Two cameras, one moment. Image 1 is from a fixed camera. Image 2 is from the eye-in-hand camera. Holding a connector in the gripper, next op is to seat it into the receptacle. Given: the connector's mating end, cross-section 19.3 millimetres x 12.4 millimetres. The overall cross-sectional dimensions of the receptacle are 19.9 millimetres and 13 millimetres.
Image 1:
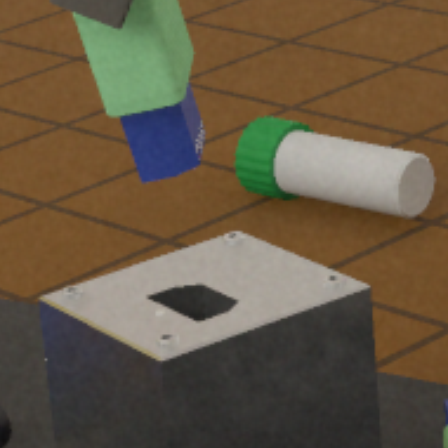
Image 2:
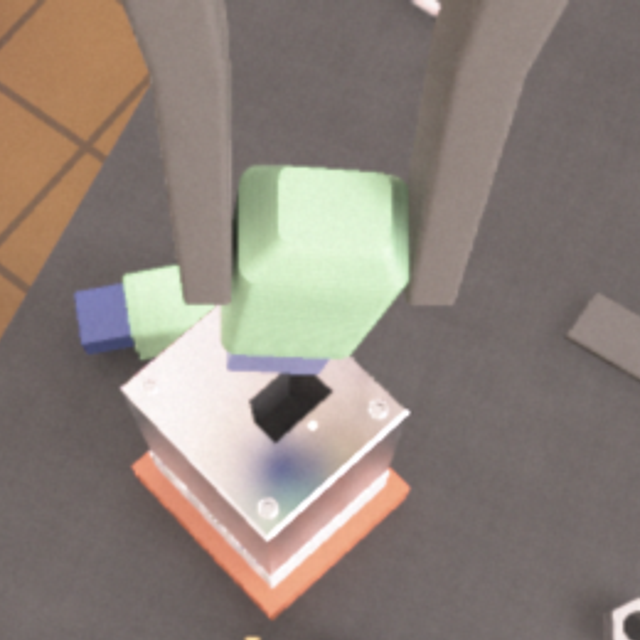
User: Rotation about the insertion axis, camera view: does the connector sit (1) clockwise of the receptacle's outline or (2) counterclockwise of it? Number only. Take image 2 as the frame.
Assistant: 1

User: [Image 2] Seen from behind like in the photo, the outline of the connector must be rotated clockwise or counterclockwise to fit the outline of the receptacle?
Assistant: counterclockwise

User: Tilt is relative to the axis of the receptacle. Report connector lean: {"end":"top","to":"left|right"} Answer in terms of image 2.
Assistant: {"end":"top","to":"right"}

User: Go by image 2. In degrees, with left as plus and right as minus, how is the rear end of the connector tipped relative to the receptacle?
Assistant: -9.6°

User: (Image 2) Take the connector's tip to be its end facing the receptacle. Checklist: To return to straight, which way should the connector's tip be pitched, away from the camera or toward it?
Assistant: The tip should be pitched 10.2° toward the camera.

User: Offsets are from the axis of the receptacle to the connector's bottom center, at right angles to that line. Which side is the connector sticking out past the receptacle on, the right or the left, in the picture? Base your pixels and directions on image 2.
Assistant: left

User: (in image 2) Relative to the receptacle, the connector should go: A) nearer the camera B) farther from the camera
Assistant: B

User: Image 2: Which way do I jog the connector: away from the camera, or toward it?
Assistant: away
